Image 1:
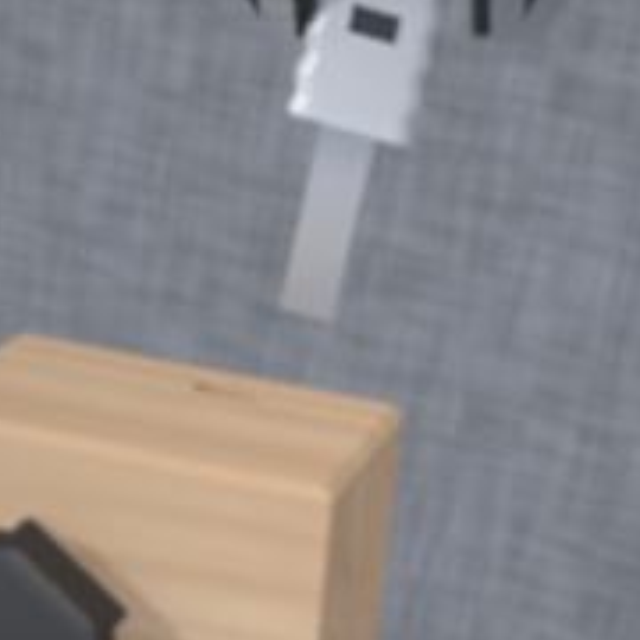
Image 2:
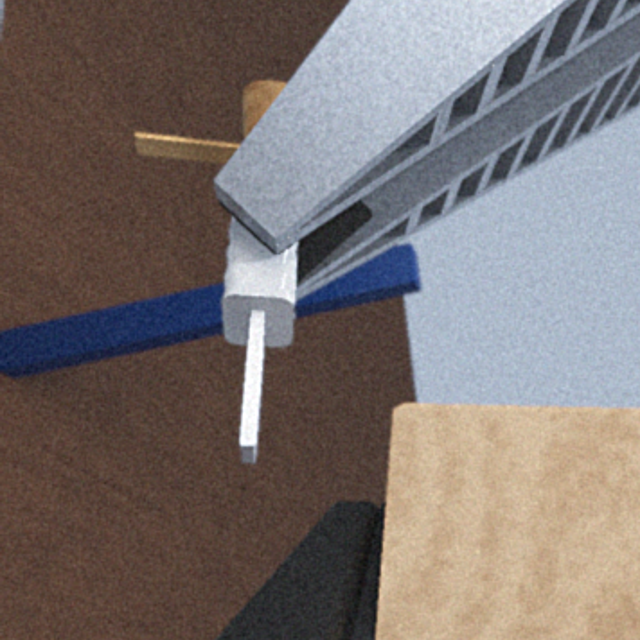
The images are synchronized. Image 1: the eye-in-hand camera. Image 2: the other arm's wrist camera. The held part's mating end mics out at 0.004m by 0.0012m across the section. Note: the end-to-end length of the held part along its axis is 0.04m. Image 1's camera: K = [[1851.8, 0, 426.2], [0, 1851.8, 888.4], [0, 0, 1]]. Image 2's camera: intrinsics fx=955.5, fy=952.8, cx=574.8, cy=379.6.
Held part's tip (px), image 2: (248, 454)
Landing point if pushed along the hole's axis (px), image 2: (247, 461)
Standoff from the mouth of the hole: 0.7 mm
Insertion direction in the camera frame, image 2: [0.00, 0.93, -0.36]
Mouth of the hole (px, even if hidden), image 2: (470, 466)
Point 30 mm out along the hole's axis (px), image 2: (483, 182)
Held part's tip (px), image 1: (305, 313)

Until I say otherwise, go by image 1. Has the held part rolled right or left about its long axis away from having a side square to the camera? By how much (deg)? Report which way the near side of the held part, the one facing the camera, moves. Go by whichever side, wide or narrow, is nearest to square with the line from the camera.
Unclear from this view: somewhere between 8 deg left and 24 deg right. I'd look again from closer, or from another side.

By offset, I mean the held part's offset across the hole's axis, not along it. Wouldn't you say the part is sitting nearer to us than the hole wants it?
No

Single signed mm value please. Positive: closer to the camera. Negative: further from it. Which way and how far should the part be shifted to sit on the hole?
19.2

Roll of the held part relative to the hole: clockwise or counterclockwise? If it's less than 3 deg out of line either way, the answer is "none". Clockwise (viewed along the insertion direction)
Counterclockwise

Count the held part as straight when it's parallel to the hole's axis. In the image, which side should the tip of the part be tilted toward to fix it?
Right
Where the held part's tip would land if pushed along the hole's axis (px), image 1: (304, 322)

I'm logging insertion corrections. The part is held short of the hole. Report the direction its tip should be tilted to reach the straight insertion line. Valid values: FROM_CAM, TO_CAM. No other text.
FROM_CAM

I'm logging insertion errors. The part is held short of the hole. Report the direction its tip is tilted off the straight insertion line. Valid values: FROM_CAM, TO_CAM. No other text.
TO_CAM
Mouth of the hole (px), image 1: (227, 391)

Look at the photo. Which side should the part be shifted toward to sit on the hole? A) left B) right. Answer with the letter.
A

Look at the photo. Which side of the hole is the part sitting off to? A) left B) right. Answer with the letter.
B
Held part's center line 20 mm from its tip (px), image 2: (262, 270)
